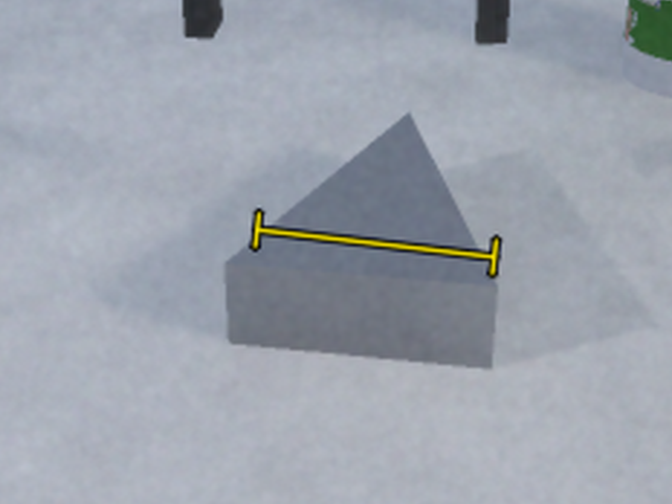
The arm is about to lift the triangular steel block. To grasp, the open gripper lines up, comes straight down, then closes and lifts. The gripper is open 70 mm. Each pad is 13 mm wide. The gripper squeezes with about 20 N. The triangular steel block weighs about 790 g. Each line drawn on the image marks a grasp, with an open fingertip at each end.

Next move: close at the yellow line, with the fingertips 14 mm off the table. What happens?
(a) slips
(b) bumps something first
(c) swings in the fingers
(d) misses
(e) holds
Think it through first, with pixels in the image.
Open fingertips: (257, 229) and (494, 257)
Way in: clear.
The fingers overlap it by 11 mm from their tips.
Width at the pads: 51 mm
Once gripped, the pads press on it about 15° from head-on.
Weight: about 790 g
Center of mass: (377, 248), 1 mm horizontally from the middle of where it's gripped
The pads can hold that.
Answer: e
